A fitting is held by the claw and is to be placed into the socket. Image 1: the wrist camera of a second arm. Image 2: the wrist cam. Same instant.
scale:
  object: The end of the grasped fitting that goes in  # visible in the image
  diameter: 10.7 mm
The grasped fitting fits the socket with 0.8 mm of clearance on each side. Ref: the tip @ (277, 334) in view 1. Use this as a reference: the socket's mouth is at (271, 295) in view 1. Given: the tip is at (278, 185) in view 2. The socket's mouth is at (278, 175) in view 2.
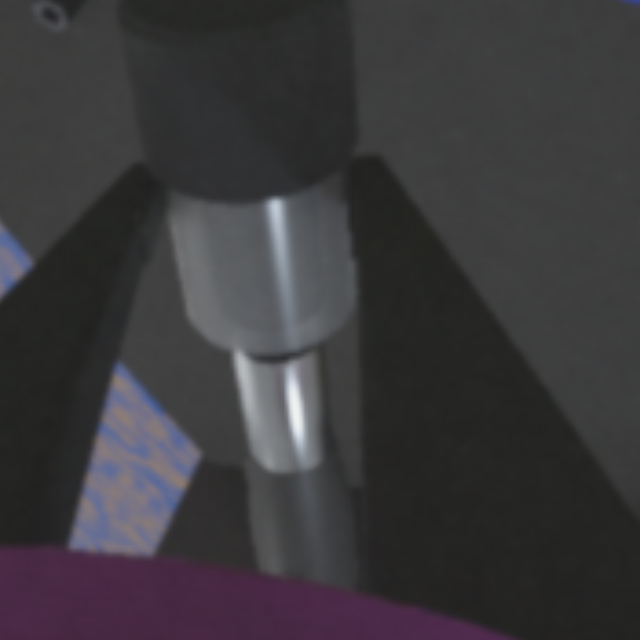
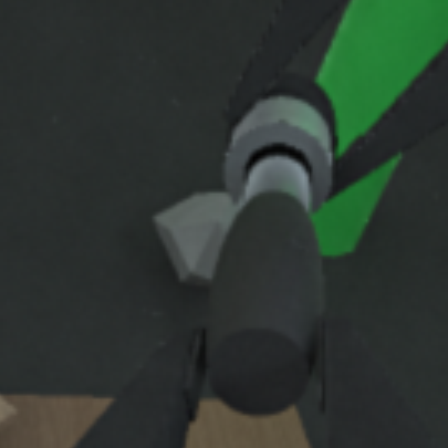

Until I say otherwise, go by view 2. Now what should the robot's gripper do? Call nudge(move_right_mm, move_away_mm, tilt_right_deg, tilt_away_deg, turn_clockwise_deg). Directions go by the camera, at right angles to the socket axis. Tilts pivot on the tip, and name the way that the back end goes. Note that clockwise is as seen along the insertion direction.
nudge(-0.3, 0.1, 0, 0, 0)
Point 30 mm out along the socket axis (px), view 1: (294, 462)
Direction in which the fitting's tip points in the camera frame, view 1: [-0.08, -0.84, -0.53]
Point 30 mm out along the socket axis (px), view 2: (271, 237)
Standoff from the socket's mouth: 5.9 mm
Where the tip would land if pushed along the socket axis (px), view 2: (279, 175)
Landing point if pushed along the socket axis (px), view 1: (272, 297)
